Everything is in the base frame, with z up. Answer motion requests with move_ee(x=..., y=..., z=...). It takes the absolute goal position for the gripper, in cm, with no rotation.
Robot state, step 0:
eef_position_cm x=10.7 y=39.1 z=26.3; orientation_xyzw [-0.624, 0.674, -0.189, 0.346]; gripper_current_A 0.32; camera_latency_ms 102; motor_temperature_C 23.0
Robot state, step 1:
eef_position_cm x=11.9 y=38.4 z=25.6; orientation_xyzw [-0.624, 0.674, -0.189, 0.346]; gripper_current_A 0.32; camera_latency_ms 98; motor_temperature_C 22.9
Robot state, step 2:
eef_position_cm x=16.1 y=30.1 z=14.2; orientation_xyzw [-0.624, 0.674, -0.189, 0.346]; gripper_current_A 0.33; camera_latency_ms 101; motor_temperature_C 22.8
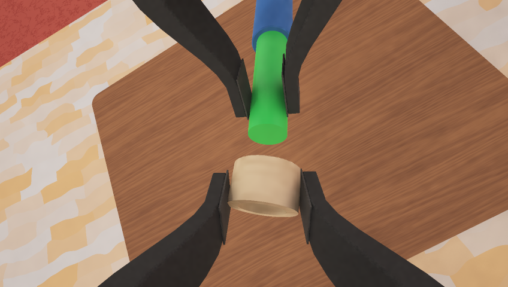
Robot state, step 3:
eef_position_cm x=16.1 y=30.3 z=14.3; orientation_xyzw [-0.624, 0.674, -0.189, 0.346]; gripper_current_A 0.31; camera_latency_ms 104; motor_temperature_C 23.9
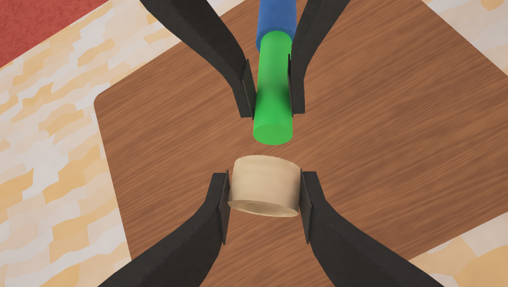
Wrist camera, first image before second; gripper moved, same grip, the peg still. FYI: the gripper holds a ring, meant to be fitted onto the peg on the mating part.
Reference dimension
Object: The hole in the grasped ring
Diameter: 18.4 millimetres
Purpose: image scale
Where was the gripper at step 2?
x=16.1 y=30.1 z=14.2
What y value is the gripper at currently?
30.3 cm
